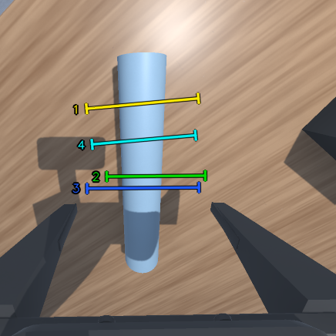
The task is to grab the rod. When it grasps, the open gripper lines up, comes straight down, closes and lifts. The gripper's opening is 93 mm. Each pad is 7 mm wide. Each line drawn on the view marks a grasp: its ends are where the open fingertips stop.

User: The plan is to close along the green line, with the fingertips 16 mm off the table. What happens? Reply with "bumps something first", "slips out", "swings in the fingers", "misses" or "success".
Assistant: success
